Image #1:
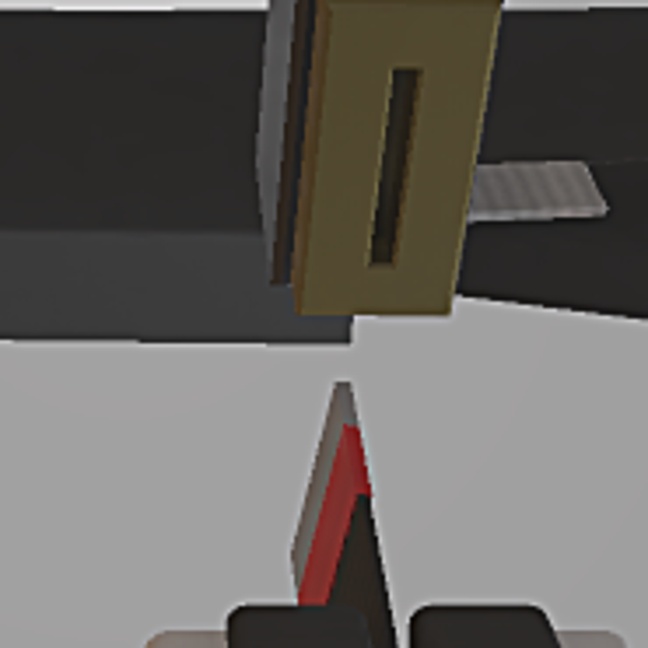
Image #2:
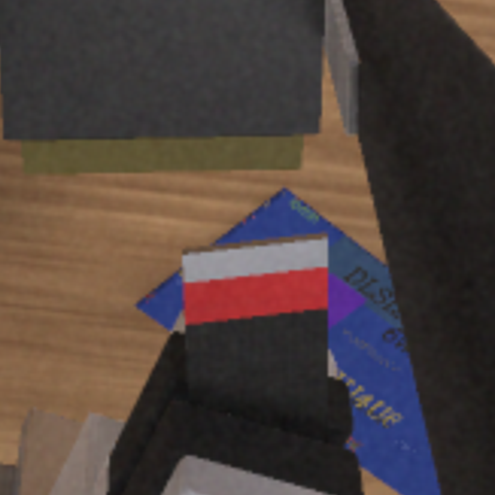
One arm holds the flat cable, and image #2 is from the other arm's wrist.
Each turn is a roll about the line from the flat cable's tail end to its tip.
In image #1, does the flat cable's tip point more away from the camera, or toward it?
away

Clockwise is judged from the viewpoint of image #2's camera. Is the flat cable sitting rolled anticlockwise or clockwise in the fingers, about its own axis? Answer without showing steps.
anticlockwise
